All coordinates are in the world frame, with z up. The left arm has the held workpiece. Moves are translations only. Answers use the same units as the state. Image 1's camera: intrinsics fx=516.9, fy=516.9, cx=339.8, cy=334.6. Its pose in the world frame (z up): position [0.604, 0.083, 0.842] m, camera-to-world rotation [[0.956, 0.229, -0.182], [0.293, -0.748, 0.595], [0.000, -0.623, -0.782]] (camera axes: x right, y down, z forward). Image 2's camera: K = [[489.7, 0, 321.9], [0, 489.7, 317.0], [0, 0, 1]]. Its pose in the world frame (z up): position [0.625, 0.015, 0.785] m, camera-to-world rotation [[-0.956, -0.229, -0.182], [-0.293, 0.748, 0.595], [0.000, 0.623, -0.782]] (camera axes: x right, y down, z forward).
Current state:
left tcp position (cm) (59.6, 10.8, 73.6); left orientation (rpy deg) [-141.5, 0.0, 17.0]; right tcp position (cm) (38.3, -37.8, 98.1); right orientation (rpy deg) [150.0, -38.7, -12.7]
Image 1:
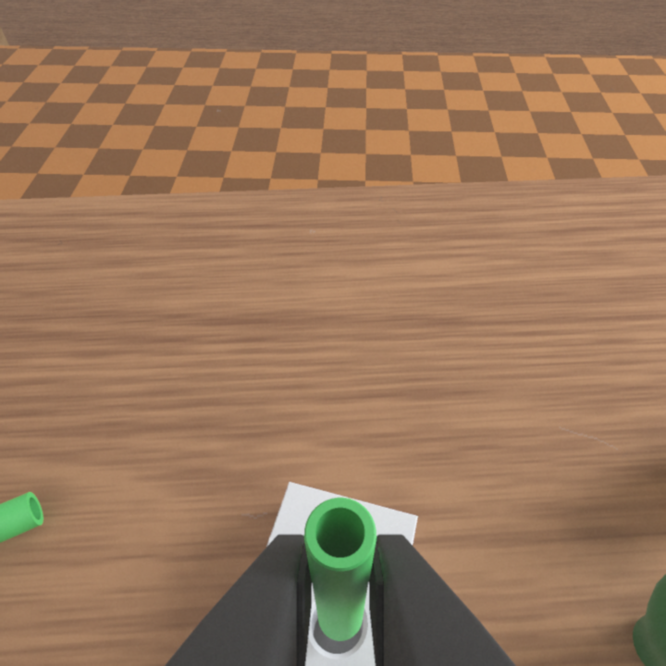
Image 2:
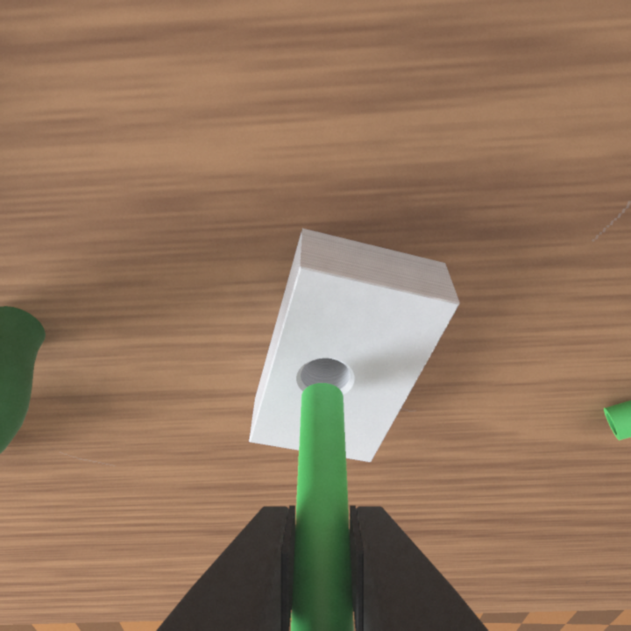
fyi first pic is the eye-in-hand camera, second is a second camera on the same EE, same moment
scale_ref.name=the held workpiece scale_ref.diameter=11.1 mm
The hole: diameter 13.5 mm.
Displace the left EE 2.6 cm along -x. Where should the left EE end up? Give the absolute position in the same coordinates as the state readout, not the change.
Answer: (57.0, 10.8, 73.6)
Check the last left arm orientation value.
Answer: [-141.5, 0.0, 17.0]
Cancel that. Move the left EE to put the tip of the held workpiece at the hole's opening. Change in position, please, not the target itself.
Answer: (-0.1, -0.1, -0.6)
